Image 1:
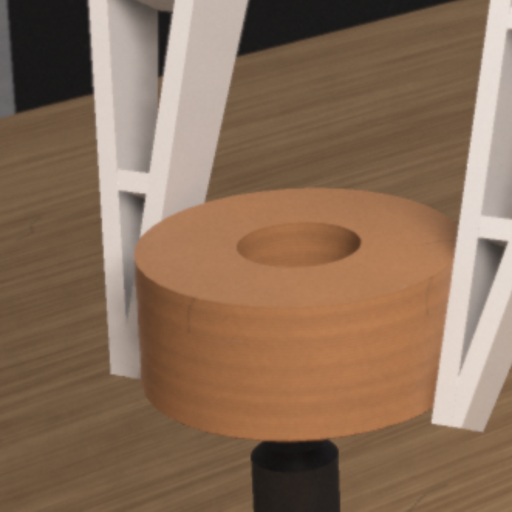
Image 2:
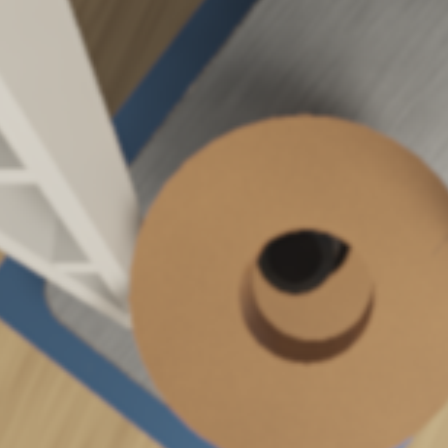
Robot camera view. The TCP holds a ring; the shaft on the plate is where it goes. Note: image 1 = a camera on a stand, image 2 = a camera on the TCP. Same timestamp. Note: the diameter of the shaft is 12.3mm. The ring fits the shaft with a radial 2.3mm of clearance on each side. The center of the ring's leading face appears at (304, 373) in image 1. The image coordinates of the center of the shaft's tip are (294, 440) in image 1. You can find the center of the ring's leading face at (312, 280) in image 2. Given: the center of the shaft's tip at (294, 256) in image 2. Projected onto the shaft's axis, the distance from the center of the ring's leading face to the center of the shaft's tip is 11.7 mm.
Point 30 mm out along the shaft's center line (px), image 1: (285, 241)
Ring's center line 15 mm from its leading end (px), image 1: (300, 272)
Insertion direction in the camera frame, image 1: [0.00, 0.95, 0.31]
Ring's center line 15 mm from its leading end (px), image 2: (308, 292)
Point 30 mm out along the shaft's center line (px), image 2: (281, 277)
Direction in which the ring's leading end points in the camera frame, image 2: [0.00, -0.10, 0.99]
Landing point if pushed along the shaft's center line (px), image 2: (316, 271)
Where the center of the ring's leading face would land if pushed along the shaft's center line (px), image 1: (307, 450)

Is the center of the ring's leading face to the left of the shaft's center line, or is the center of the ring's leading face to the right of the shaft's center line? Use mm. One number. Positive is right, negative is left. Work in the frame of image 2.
3

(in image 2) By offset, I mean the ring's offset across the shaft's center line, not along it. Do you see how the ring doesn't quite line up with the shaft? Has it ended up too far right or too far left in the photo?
It's ended up too far right.

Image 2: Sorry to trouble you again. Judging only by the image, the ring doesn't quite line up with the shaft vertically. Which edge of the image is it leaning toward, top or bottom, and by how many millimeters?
Bottom, 2 mm

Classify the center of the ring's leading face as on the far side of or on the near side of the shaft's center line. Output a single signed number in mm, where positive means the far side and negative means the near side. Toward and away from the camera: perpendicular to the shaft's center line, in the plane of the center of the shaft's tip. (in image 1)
-4
